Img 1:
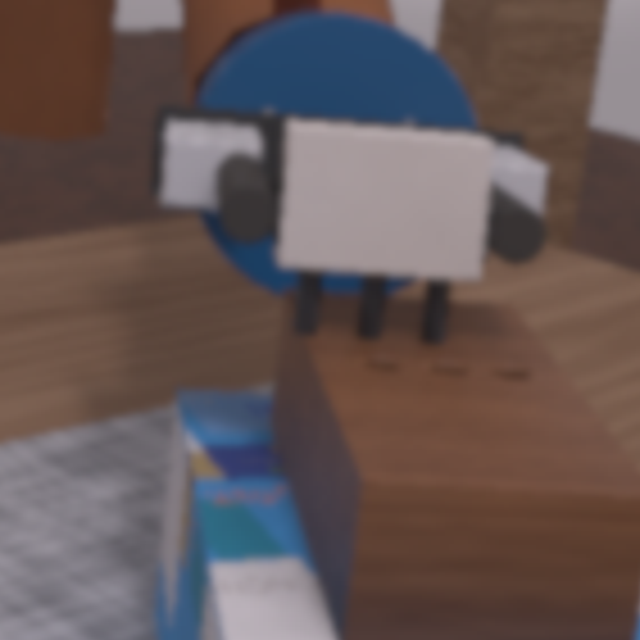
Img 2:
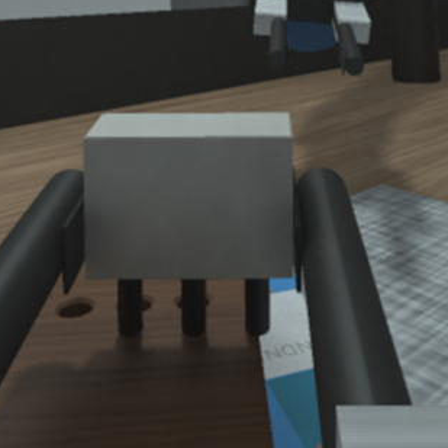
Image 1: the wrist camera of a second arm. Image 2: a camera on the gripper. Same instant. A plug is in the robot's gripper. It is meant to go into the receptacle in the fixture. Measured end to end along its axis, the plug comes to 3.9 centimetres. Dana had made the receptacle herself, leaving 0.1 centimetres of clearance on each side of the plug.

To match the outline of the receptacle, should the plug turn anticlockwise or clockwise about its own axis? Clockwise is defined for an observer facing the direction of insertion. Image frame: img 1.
Anticlockwise
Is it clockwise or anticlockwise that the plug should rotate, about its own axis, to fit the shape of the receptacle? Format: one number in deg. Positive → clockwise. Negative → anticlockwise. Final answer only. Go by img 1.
-5
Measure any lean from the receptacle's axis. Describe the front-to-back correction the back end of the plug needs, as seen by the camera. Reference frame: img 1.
Leaning toward the camera
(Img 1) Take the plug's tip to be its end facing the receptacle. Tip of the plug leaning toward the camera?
Yes
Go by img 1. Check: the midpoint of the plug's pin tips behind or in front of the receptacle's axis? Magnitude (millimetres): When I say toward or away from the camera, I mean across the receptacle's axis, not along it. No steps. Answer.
9.1 mm behind
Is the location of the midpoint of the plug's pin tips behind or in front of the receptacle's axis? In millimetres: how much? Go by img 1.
9.1 mm behind
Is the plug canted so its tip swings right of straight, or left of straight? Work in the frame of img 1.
Right
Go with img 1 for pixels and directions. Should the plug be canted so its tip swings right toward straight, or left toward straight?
Left
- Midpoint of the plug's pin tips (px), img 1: (369, 338)
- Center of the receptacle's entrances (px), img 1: (447, 367)
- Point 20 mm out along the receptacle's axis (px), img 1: (461, 262)
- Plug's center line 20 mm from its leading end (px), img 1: (379, 232)
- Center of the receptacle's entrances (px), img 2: (134, 303)
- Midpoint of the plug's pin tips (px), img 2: (194, 328)
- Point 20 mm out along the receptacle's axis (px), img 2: (134, 203)
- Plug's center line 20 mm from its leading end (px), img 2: (193, 224)
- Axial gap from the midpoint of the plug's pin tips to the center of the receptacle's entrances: 0.7 mm
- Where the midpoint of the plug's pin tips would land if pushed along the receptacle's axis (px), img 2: (194, 331)
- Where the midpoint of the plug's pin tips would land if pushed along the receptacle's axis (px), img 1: (368, 341)
